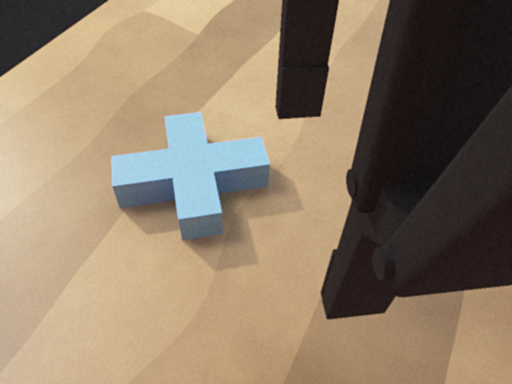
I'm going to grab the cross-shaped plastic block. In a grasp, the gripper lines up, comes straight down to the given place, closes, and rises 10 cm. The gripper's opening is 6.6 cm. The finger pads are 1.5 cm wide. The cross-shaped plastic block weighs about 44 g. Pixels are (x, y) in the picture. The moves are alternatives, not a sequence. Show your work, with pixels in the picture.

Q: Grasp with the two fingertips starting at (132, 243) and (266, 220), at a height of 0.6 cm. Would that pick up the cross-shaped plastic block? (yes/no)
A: Way in: clear.
The fingers overlap it by 1.2 cm from their tips.
Width at the pads: 2.0 cm
Once gripped, the pads press on it head-on.
Weight: about 44 g
Center of mass: (192, 171), 3.5 cm horizontally from the middle of where it's gripped
The pads can hold that.
Answer: yes

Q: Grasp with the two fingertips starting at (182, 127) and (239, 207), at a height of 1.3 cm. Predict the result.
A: Way in: a finger hits the cross-shaped plastic block at (169, 124).
Answer: A finger hits the cross-shaped plastic block on the way in.

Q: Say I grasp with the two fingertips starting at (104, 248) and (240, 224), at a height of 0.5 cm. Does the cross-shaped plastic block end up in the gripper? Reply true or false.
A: Way in: clear.
The fingers overlap it by 1.3 cm from their tips.
Width at the pads: 2.1 cm
Once gripped, the pads press on it about 5° from head-on.
Weight: about 44 g
Center of mass: (192, 171), 3.5 cm horizontally from the middle of where it's gripped
The pads can hold that.
Answer: true
